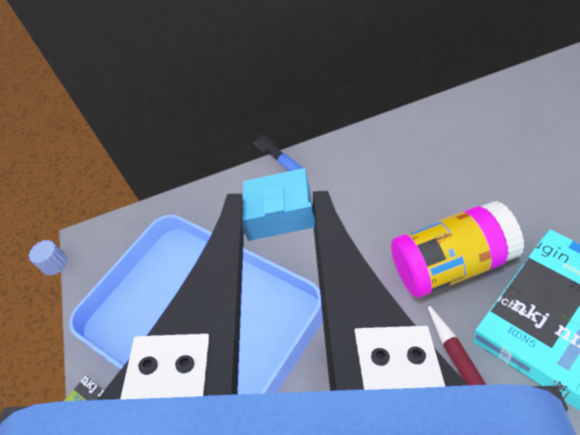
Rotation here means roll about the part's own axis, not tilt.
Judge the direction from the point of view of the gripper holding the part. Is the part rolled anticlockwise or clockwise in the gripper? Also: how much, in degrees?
13 deg anticlockwise

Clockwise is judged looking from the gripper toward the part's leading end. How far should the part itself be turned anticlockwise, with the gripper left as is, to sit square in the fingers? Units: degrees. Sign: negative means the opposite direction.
-13
